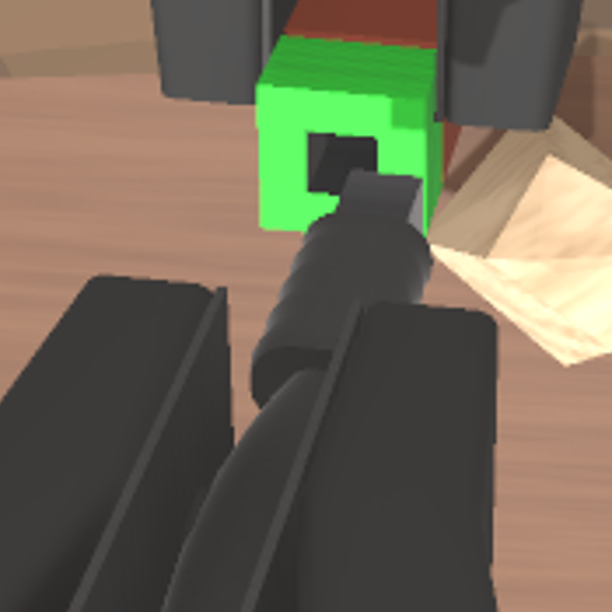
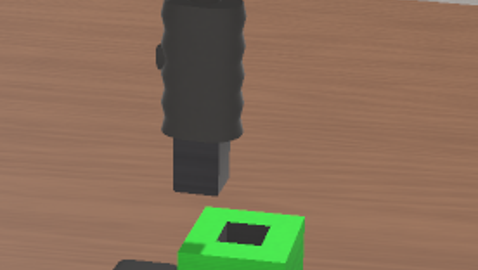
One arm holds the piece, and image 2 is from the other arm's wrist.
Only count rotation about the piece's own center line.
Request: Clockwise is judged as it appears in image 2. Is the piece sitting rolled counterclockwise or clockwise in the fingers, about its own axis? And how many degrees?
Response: 0 deg
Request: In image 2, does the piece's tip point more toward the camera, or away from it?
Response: Away
